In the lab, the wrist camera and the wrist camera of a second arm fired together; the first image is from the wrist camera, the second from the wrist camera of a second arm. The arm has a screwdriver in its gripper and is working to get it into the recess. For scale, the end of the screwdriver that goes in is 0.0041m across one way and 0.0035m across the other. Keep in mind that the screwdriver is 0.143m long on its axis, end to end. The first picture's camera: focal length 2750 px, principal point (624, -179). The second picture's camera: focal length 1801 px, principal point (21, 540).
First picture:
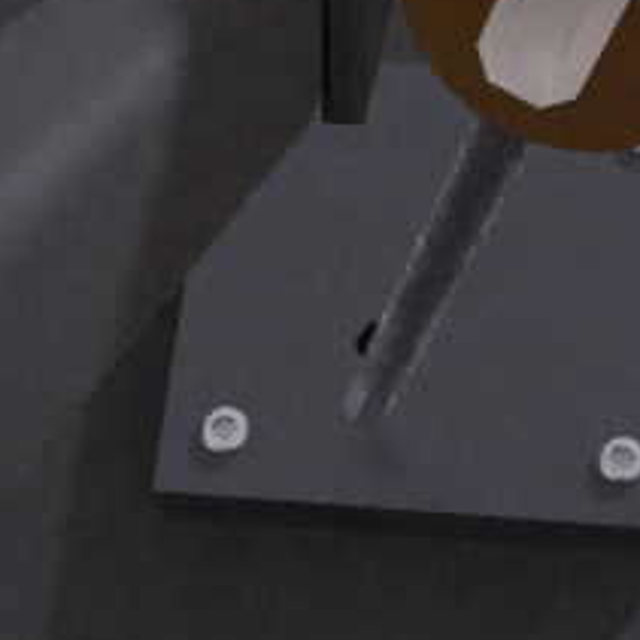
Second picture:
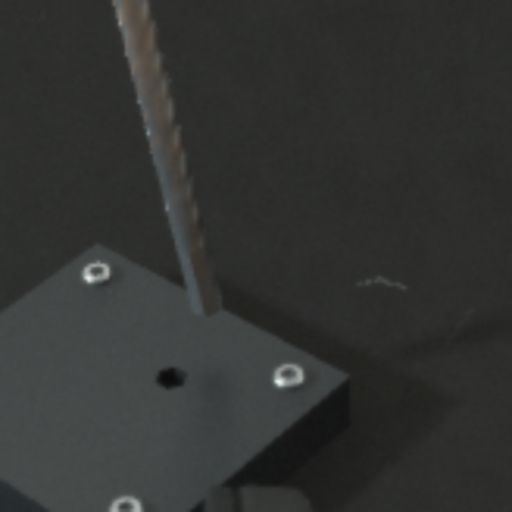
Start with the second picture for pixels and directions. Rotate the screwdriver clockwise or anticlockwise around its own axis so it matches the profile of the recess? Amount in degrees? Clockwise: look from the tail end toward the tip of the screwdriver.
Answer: 0.8 degrees clockwise
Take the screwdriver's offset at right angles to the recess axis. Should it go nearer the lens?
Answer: Yes
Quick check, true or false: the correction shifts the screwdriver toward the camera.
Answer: True
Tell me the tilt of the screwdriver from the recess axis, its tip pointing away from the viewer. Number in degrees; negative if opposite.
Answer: -8.0
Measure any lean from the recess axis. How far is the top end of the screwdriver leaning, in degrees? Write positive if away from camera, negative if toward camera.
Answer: +8.0°
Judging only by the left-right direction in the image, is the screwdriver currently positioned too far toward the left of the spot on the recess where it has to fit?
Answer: No
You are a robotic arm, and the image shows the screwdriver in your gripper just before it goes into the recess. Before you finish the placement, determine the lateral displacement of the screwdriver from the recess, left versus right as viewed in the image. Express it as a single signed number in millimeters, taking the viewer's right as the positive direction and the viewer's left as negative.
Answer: +5.4 mm
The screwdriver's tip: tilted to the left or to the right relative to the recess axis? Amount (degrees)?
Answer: 8.8 degrees right
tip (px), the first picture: (365, 407)
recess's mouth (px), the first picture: (379, 344)
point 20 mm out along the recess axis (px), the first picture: (365, 264)
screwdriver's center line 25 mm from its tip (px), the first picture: (413, 312)
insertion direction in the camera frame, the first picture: [-0.02, 0.49, 0.87]
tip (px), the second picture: (208, 309)
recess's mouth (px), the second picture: (171, 377)
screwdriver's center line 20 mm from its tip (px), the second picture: (174, 173)
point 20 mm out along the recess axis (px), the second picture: (161, 255)
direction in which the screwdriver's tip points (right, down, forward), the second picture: [0.27, 0.76, 0.60]
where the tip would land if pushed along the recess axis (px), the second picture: (210, 346)
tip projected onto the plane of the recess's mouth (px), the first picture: (370, 429)
